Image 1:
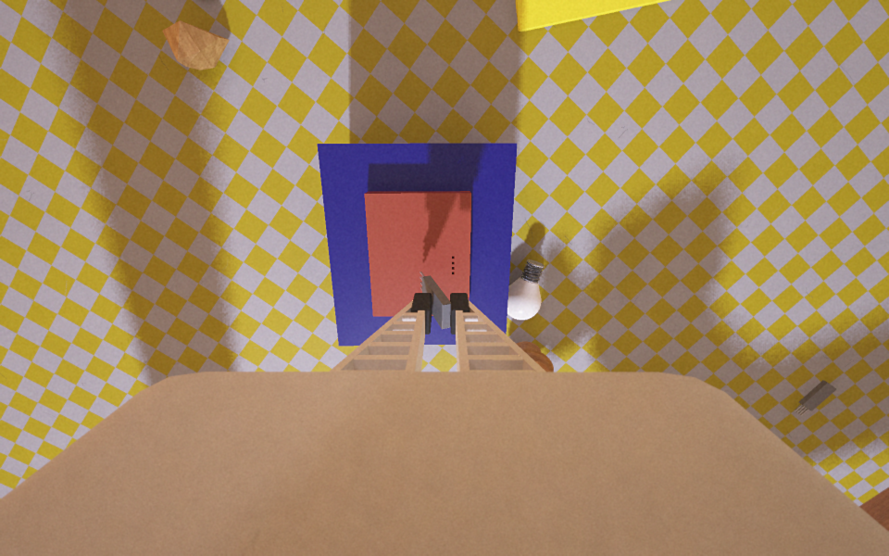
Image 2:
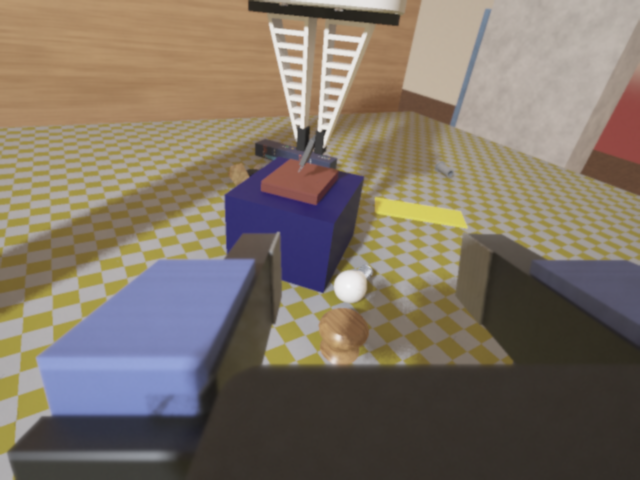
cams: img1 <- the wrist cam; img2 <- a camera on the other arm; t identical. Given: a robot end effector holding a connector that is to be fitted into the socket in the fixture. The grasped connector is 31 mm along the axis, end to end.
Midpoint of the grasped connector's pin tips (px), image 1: (421, 279)
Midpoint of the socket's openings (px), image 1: (453, 265)
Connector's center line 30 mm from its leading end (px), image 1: (445, 314)
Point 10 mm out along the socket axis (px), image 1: (454, 272)
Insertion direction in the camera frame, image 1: [-0.02, -0.33, 0.95]
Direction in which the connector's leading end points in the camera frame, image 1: [-0.36, -0.44, 0.82]
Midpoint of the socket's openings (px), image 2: (318, 181)
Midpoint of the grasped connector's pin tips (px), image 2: (300, 169)
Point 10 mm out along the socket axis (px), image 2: (319, 169)
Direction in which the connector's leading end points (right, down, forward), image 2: [-0.38, 0.62, 0.69]
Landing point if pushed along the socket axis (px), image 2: (299, 178)
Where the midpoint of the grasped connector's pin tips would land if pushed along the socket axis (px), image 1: (421, 274)

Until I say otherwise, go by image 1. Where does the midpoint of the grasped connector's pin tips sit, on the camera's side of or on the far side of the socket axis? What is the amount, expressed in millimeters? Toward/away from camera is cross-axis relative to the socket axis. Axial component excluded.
Far side, 4.1 mm

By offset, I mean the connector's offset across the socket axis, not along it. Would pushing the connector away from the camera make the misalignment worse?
Yes

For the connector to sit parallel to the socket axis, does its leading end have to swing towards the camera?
No

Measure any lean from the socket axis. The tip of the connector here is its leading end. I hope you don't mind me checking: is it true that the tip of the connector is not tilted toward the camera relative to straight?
No

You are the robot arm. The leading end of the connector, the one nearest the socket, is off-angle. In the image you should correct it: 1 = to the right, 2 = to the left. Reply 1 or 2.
1

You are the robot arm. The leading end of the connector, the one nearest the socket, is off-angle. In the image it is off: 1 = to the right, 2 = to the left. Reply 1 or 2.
2

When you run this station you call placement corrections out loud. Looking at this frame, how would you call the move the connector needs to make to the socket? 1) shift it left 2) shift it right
2

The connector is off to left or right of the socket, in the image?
Left
